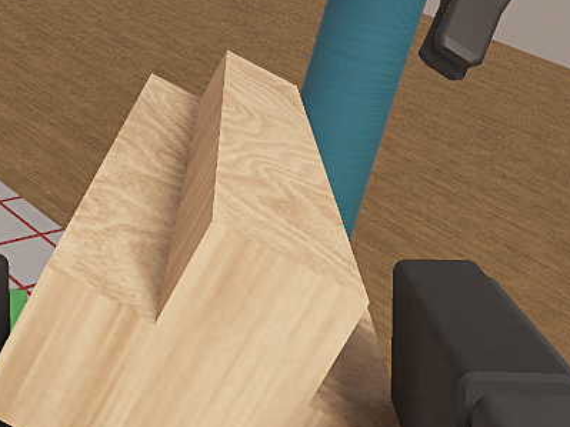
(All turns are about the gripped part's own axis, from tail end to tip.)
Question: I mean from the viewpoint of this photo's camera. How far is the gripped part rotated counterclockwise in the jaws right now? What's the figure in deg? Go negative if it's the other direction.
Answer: -28
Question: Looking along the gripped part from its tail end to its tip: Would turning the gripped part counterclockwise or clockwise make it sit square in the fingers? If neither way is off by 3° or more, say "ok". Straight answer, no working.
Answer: counterclockwise
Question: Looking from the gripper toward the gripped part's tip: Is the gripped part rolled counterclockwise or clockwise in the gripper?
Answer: clockwise
